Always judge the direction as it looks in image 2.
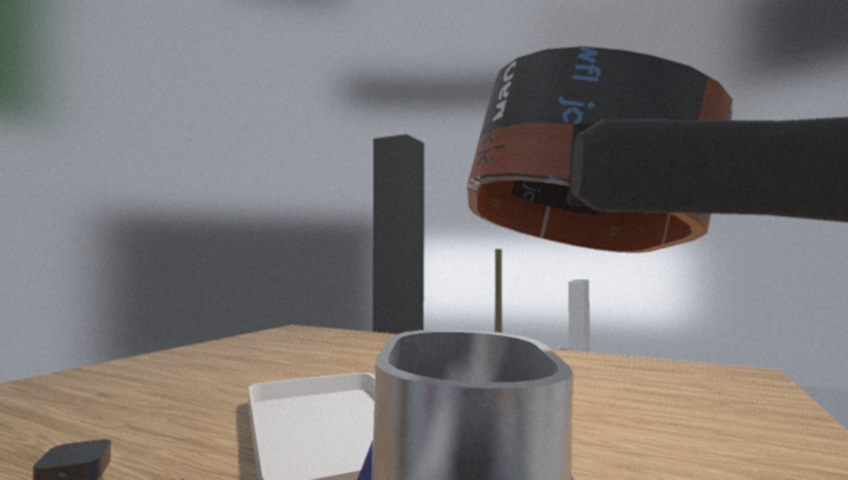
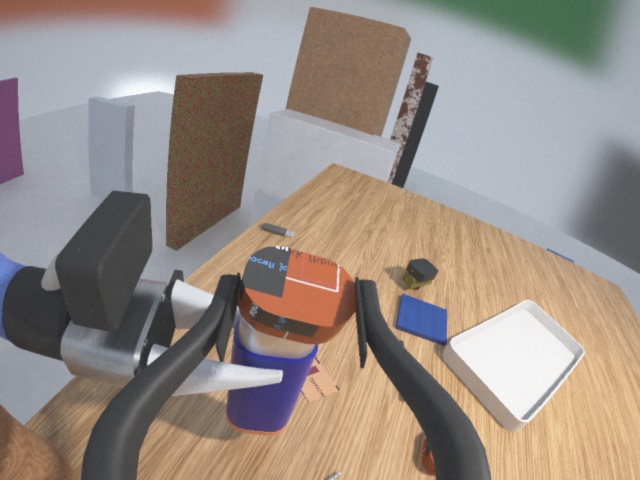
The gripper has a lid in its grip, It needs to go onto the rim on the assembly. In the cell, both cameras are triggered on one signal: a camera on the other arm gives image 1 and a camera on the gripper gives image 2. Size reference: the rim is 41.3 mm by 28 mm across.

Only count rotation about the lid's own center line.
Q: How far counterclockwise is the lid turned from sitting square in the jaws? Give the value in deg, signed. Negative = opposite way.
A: -3.7
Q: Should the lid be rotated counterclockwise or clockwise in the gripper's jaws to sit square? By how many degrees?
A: Counterclockwise, 3.7 deg
